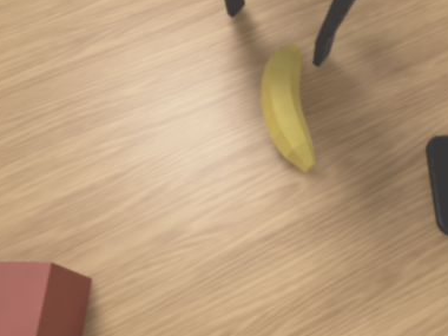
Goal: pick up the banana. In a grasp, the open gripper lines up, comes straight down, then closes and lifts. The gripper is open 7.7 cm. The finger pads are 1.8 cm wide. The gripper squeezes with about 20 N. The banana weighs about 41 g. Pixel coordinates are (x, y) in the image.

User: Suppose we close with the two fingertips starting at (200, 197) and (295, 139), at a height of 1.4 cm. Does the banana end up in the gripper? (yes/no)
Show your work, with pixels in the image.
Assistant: Way in: a finger hits the banana at (295, 120).
Answer: no
